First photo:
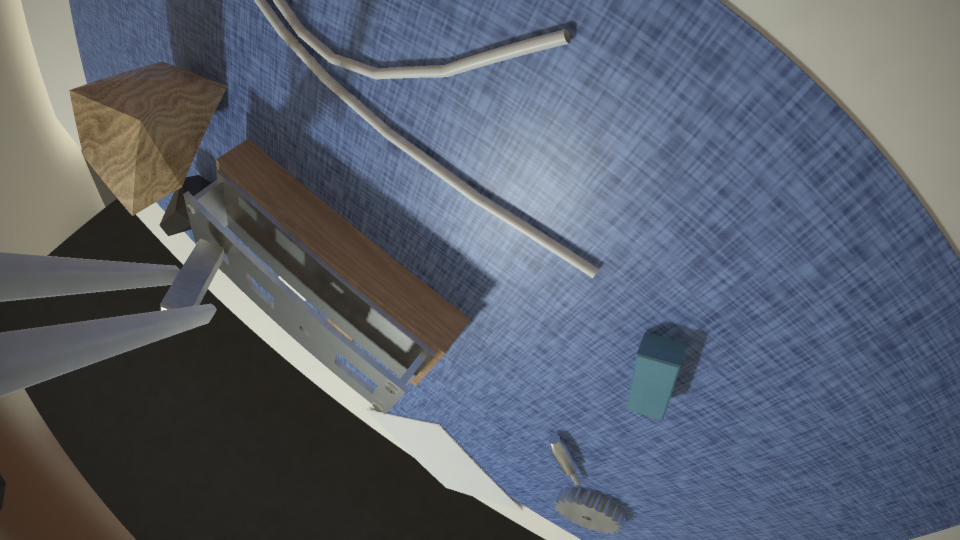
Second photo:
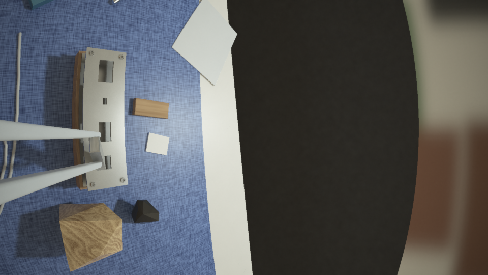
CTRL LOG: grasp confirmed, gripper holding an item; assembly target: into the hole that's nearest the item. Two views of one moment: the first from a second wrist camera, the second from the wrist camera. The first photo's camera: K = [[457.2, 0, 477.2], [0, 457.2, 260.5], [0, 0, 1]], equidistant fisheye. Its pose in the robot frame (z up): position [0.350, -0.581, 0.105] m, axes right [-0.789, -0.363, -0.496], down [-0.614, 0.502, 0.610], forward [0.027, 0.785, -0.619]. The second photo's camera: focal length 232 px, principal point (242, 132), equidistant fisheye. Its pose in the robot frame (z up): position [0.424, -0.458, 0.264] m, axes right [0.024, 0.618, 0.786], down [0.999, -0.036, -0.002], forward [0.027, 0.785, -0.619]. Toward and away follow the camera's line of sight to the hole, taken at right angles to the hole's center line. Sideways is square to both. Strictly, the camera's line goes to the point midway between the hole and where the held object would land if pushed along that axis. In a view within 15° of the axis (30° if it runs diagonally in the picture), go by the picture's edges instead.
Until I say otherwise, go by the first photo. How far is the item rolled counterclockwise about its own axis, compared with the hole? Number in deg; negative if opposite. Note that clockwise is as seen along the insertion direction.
-2
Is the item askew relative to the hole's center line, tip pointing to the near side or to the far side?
far side
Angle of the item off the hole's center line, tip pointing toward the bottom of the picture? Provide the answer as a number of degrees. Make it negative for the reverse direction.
-14
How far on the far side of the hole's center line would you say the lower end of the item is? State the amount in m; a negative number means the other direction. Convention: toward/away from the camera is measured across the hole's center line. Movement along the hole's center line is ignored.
-0.0065
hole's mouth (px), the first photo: (219, 252)
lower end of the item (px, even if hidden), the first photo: (211, 249)
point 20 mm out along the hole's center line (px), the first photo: (189, 278)
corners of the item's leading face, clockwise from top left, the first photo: (202, 239), (223, 247), (221, 258), (200, 250)
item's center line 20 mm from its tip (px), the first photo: (195, 276)
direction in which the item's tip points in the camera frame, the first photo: [-0.08, -0.61, 0.79]
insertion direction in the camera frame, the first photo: [0.50, -0.61, 0.62]
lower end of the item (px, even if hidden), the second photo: (100, 163)
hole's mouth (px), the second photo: (106, 162)
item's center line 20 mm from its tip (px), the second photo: (98, 156)
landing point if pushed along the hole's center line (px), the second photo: (99, 163)
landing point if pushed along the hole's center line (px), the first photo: (218, 244)
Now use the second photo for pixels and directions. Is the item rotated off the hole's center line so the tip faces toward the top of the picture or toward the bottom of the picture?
down
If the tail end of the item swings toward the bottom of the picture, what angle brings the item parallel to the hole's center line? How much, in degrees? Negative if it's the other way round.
+16
